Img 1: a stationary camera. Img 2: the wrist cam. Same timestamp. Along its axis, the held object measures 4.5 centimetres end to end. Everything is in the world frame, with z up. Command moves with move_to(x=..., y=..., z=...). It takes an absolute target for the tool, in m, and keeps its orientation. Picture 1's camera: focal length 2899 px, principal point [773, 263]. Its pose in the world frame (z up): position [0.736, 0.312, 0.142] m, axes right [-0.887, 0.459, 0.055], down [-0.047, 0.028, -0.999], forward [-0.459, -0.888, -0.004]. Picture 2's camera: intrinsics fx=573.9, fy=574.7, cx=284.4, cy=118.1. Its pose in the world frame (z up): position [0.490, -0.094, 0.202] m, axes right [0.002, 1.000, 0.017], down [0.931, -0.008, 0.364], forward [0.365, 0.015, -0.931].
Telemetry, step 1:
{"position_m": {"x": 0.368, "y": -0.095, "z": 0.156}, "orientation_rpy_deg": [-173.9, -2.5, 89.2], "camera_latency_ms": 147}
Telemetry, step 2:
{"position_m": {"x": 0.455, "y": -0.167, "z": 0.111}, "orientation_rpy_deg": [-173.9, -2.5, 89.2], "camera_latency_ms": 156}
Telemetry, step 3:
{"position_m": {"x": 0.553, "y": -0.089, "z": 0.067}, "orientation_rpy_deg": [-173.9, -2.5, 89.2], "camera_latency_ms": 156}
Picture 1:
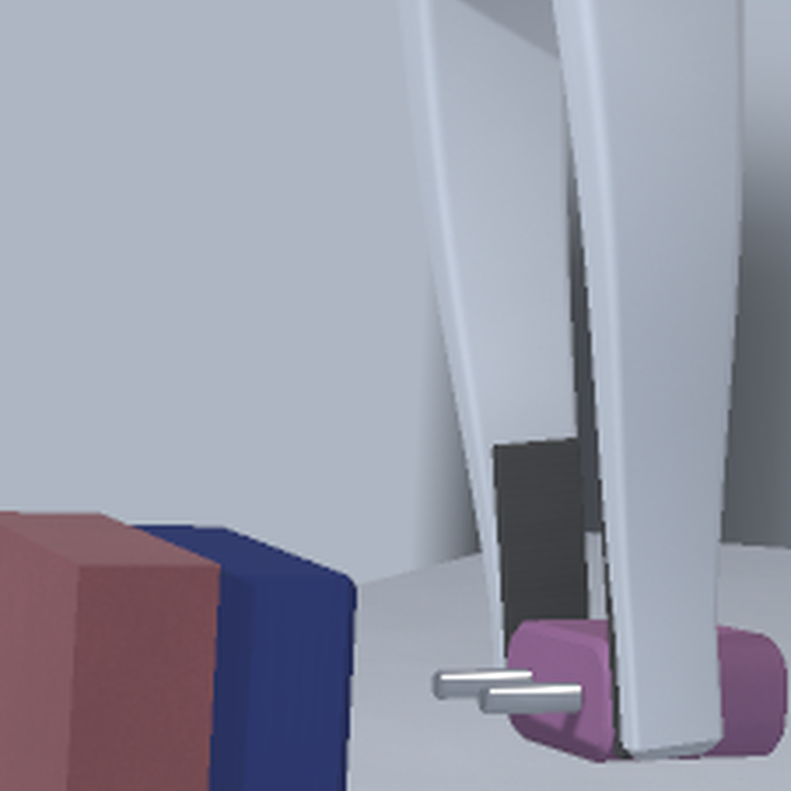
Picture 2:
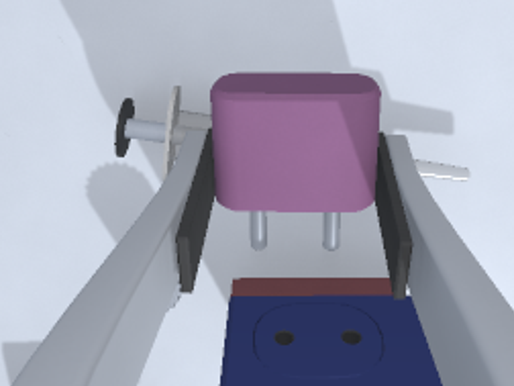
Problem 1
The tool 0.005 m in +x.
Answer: move_to(x=0.558, y=-0.089, z=0.067)

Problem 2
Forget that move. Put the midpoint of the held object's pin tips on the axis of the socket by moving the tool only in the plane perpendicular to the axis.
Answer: move_to(x=0.553, y=-0.082, z=0.067)

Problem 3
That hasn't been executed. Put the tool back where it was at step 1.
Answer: move_to(x=0.368, y=-0.095, z=0.156)
